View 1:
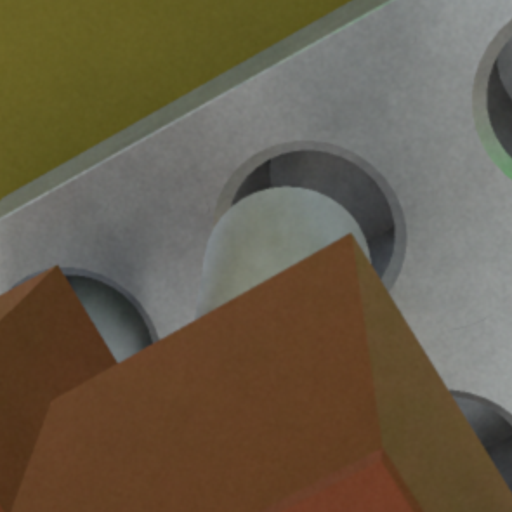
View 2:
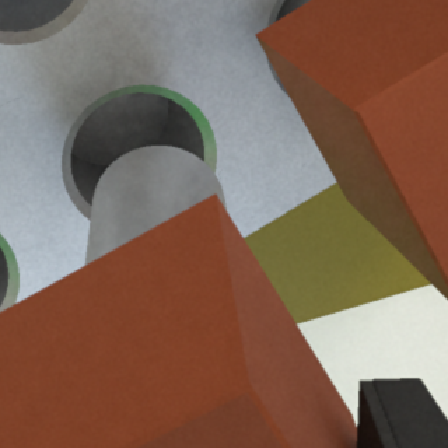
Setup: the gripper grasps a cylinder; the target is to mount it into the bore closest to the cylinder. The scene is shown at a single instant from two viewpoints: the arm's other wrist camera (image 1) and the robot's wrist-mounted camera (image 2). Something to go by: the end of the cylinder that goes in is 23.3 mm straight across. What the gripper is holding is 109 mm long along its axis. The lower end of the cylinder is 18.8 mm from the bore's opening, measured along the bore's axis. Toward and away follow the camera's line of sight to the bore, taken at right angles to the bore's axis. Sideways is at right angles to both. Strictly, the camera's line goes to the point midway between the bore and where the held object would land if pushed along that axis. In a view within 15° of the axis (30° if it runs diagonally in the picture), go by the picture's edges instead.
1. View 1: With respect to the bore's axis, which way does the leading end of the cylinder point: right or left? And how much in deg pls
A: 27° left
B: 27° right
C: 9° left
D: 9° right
C
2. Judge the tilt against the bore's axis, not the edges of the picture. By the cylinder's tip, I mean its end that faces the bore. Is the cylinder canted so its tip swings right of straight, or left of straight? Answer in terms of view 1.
Left
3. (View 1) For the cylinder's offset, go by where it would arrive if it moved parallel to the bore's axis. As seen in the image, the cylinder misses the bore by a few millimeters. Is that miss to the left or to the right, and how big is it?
To the left, 0.9 mm
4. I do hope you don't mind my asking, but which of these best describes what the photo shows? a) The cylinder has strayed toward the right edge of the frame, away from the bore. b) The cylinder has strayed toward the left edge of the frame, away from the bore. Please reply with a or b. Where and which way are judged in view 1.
b
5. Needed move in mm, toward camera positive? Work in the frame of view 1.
-1.7 mm
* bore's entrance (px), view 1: (308, 236)
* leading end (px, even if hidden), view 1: (286, 261)
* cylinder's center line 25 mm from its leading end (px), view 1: (287, 326)
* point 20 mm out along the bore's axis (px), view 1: (285, 277)
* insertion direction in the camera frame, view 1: [0.25, -0.31, 0.92]
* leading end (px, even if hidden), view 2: (158, 204)
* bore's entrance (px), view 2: (139, 161)
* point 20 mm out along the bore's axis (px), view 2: (159, 196)
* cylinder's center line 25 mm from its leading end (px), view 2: (160, 259)
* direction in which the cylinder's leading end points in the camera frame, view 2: [0.07, -0.32, 0.94]
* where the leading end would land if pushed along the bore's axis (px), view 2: (139, 171)
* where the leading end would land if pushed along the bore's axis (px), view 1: (308, 223)
